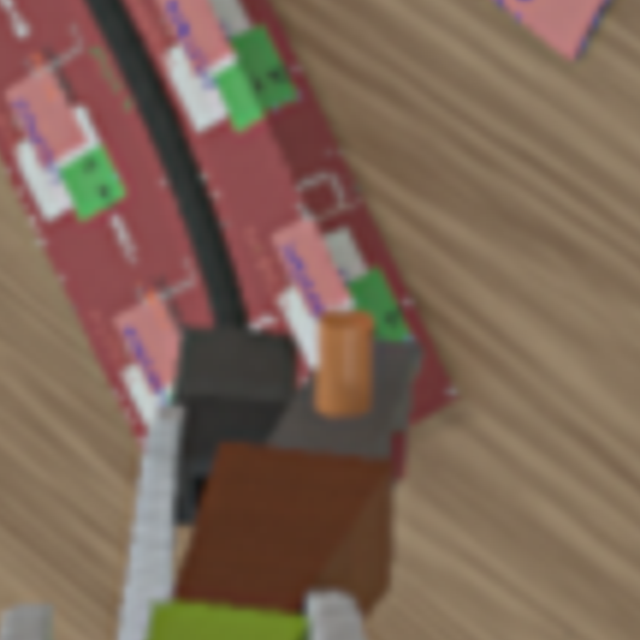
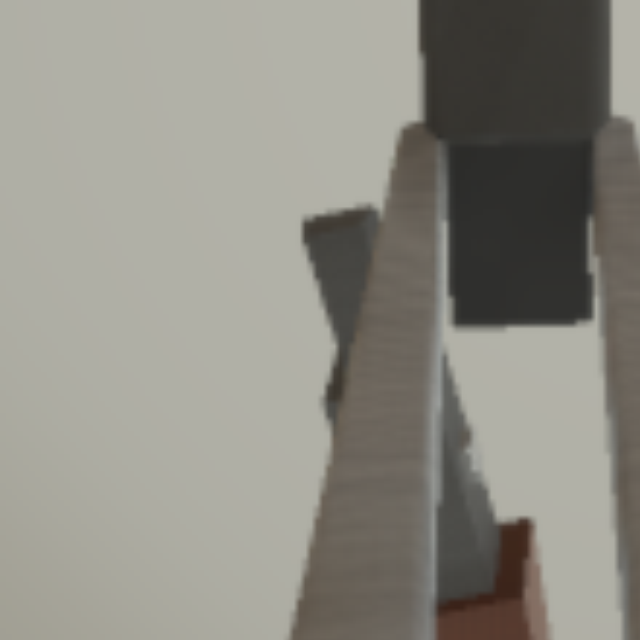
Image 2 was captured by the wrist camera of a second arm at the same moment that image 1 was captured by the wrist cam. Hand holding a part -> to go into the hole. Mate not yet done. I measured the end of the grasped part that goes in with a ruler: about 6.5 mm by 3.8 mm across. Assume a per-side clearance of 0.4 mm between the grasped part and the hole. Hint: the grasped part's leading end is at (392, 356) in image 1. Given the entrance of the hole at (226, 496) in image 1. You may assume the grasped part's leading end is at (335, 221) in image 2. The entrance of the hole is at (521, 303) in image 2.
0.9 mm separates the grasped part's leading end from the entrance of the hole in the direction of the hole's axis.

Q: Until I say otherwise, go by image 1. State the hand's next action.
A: Swing the part's rear end 13° right, pivoting on its tip. Turn it 5° clockwise, as seen from its rear end. Move the part 16.4 mm left and 16.1 mm to the far side. Then guide it straight in.
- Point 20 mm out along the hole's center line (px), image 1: (217, 594)
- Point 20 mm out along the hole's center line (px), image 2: (526, 527)
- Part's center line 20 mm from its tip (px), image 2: (399, 422)
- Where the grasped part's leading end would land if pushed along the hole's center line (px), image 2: (334, 211)
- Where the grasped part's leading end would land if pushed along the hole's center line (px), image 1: (392, 353)

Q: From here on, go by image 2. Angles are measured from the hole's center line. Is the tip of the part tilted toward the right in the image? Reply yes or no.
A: no

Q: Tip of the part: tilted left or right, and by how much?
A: Left by 13°
